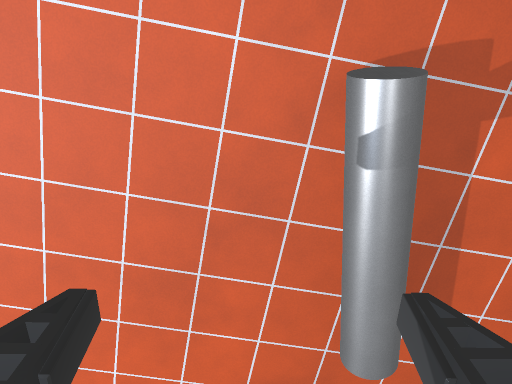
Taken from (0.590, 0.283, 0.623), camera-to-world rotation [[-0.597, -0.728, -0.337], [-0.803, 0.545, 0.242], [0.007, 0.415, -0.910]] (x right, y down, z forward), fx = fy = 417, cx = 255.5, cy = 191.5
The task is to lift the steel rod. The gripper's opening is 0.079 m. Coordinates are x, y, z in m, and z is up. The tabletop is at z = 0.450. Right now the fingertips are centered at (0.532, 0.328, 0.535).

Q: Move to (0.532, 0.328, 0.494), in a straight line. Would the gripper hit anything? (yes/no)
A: no
